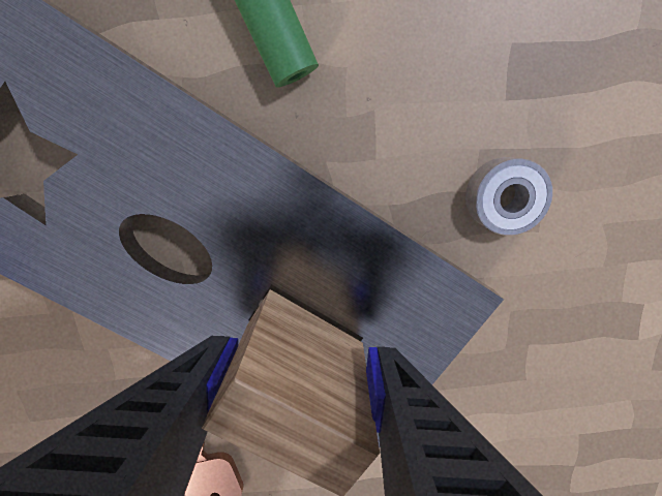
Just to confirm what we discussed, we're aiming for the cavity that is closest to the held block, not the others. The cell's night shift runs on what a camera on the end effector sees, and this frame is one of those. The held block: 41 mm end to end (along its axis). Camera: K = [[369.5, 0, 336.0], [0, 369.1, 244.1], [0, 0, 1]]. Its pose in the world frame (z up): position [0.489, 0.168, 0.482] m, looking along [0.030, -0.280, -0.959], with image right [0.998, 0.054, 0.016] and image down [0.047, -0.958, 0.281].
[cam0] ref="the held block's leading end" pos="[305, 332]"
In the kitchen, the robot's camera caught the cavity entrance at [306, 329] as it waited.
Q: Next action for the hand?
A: It's lined up and straight, so guide it straight in.

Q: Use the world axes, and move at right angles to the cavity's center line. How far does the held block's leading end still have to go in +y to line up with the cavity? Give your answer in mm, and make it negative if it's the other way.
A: 0.0

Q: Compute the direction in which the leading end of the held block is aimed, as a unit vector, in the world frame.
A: [0.00, 0.00, -1.00]

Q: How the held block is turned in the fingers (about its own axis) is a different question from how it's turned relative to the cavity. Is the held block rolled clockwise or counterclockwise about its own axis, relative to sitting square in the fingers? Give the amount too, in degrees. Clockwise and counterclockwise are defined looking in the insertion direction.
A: clockwise, 29°

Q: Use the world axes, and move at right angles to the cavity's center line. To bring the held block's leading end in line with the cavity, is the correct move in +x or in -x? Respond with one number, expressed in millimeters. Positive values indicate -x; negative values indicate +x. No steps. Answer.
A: -0.1

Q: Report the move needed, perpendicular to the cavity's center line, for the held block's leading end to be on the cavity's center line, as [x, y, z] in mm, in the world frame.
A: [0.1, 0.0, 0.0]

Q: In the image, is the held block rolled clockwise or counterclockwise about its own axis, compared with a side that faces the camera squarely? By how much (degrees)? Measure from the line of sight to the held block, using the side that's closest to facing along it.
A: clockwise, 25°
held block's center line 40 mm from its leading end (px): [292, 437]
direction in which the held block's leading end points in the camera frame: [-0.02, -0.28, 0.96]
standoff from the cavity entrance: 2.3 mm
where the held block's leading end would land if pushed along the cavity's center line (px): [306, 329]
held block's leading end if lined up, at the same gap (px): [305, 333]
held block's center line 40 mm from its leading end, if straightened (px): [292, 437]
